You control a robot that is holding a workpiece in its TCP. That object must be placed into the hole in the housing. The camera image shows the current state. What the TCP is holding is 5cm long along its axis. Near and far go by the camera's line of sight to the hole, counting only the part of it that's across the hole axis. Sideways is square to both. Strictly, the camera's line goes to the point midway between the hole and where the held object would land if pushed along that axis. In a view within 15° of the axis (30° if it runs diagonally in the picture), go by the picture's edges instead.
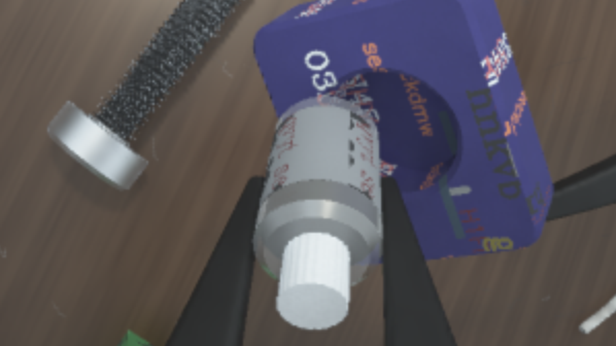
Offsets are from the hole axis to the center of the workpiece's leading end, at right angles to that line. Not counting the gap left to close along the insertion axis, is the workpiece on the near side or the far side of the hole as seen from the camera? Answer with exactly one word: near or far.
far
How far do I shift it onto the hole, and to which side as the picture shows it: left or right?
10 mm to the right
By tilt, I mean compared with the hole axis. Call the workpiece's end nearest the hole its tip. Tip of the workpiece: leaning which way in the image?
Left
